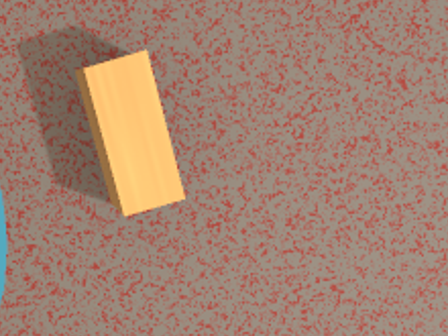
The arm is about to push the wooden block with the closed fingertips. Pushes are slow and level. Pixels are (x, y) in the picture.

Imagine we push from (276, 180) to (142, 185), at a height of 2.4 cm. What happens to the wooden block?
It slides, and turns clockwise by about 30° (seen from above).
